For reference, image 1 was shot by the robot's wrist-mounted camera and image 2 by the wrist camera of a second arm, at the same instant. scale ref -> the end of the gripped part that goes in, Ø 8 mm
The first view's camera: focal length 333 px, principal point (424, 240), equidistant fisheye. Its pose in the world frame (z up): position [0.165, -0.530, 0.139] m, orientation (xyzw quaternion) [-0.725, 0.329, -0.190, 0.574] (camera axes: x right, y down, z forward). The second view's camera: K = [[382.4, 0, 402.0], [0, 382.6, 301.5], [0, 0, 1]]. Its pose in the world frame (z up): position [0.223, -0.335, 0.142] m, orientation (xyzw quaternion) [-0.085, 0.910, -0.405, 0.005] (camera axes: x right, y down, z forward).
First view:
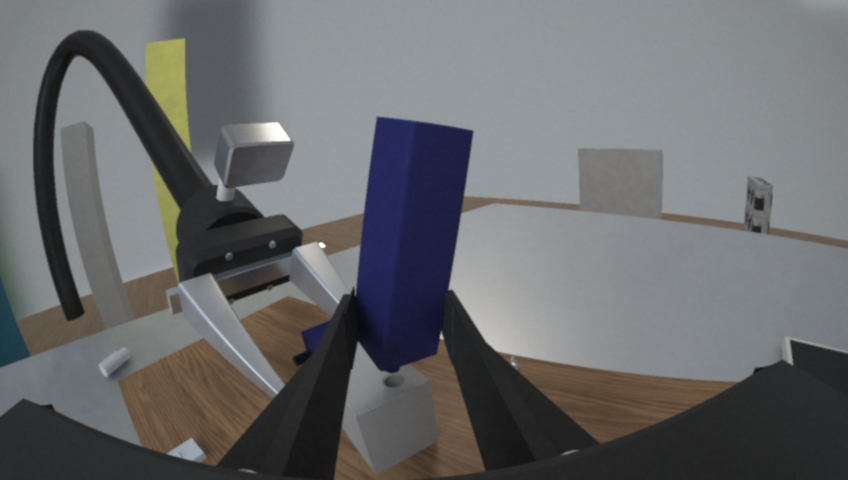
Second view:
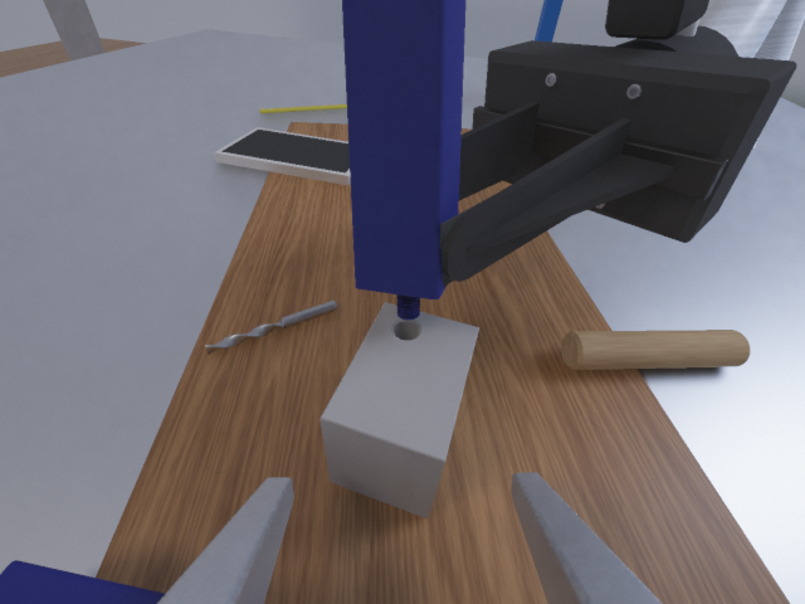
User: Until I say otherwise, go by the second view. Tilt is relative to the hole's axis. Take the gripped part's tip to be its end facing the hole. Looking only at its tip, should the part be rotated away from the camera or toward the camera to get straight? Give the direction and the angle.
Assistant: Away from the camera, 14°
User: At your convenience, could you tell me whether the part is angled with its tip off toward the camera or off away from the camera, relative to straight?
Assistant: Toward
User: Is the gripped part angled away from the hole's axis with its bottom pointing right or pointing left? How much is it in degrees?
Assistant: right, 5°
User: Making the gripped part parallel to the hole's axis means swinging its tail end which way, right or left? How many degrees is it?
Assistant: right, 5°
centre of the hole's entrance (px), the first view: (394, 379)
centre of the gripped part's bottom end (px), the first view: (391, 367)
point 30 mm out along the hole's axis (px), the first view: (383, 323)
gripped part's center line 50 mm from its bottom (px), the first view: (404, 266)
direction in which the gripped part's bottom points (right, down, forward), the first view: [-0.14, 0.92, 0.36]
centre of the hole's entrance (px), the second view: (406, 329)
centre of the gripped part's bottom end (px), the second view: (408, 314)
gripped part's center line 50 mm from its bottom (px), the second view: (408, 161)
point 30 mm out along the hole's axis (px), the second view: (413, 260)
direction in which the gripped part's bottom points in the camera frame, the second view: [0.01, 0.88, 0.47]
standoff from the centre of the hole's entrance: 7.2 mm
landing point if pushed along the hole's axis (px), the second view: (407, 329)
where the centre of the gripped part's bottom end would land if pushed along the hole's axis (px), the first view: (393, 379)
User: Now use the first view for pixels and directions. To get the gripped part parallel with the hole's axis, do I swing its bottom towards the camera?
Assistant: yes
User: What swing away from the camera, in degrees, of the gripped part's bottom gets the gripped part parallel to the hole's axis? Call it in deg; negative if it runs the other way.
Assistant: -8
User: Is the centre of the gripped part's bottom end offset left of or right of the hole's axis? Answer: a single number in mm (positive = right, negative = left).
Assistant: -0.2
